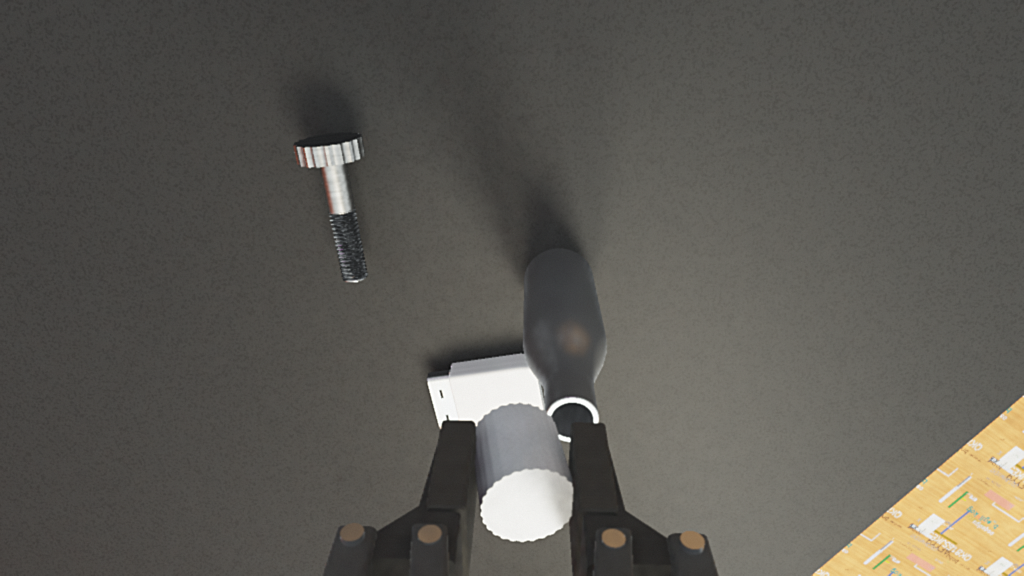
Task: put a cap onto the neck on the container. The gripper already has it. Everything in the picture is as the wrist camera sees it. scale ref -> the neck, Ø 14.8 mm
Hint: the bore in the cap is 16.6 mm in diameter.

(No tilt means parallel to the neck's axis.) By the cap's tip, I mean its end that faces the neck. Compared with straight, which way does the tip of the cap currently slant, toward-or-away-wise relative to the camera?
Toward the camera

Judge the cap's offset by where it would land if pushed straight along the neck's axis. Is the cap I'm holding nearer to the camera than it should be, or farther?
It's nearer than it should be.

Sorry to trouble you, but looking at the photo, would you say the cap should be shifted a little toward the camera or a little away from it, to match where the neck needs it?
away

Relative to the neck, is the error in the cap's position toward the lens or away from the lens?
Toward the lens

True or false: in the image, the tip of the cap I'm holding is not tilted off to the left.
False

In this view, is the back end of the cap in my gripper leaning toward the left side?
No

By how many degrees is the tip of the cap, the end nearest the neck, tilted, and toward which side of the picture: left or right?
9° to the left

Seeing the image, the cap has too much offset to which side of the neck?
The left

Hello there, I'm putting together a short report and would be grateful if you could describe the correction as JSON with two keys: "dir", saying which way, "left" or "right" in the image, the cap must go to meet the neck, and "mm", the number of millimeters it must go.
{"dir": "right", "mm": 15.5}

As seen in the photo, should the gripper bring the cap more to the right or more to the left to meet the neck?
It should bring it more to the right.
